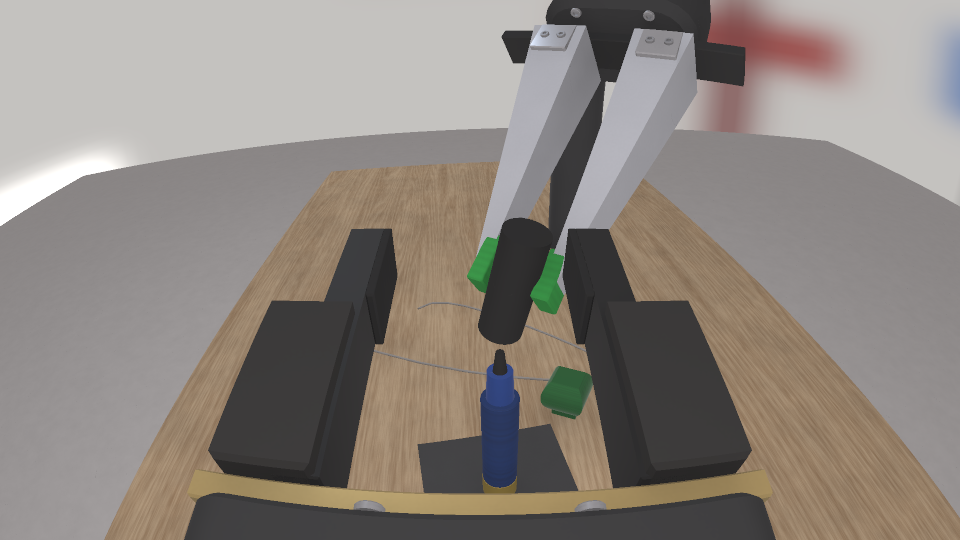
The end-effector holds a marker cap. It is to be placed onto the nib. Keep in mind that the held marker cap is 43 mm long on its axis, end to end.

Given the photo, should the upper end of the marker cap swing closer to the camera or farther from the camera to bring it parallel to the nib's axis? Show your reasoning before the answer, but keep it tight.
If it were straight, the marker cap would be seen about 55° from end-on
It's seen about 47° from end-on
Its upper end leans 55 - 47 = 8° closer to the camera, so its lower end points farther from the camera
Final answer: farther

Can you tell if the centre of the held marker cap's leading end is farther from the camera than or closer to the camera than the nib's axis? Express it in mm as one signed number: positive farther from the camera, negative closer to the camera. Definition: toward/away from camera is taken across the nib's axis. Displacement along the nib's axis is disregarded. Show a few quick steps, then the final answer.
Lower end at (500, 328), nib at (499, 351)
Gap along the axis ≈ 13.0 mm
Pushed straight on, it lands at (500, 356)
Its miss has a component of 4.8 px closer to the camera
Scale that way ≈ 1.6 px/mm
Offset = 4.8 / 1.6 = 3.0 mm
Final answer: -3.0

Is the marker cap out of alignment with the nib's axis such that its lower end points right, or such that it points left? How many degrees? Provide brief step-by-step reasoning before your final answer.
Lower end at (500, 328)
30 mm back along its center line: (518, 264)
If it were straight, that would be at (499, 255)
The difference has a component of 18.7 px right
At about 3.01 px/mm, that's 18.7 / 3.01 = 6.2 mm
Its upper end leans asin(6.2 / 30) = 12° that way, so its lower end points left
Final answer: 12° left

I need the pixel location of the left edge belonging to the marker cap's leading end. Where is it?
(477, 325)

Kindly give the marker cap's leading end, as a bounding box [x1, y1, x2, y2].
[477, 313, 521, 345]

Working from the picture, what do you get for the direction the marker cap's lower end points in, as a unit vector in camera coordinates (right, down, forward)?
[-0.18, 0.78, 0.60]
